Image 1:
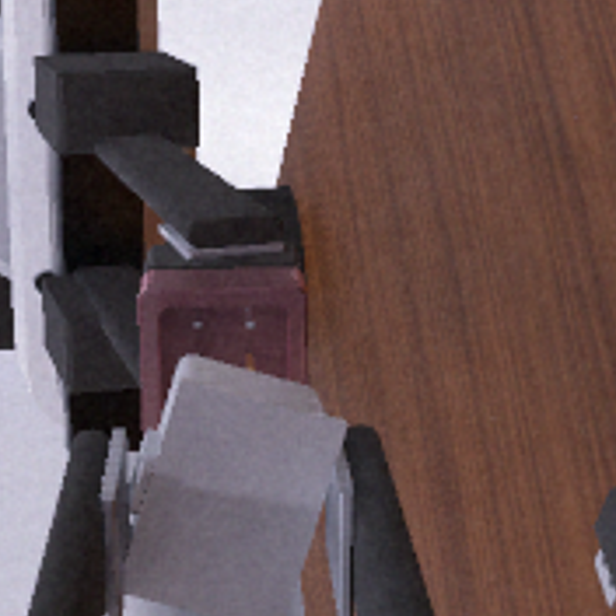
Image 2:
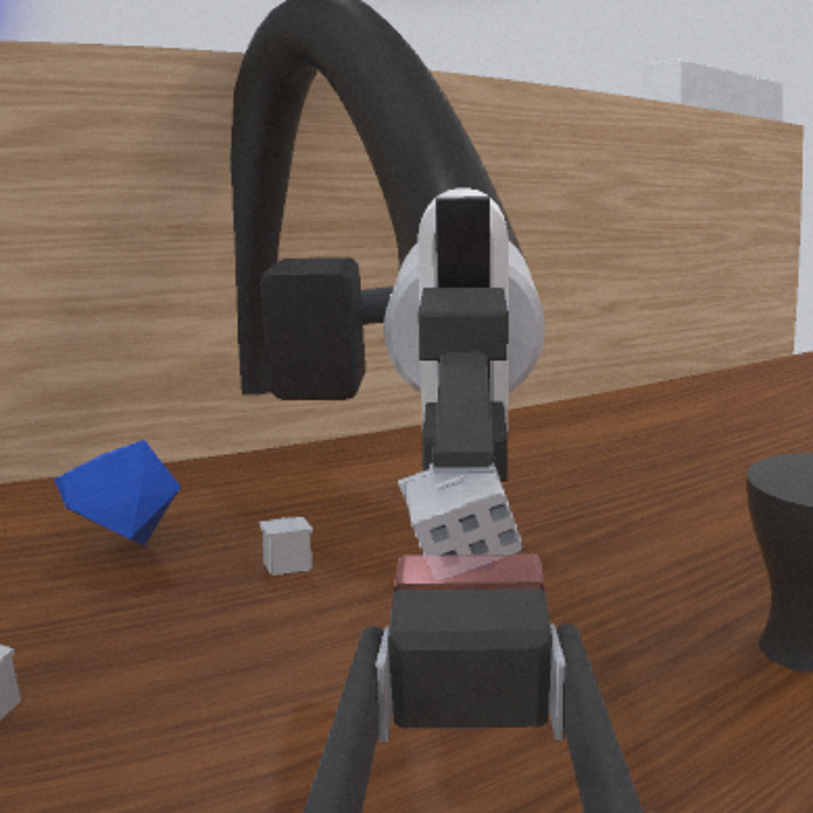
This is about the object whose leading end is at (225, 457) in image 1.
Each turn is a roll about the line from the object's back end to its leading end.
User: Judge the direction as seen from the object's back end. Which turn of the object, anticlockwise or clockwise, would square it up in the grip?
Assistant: anticlockwise
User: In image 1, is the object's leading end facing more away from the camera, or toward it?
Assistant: away
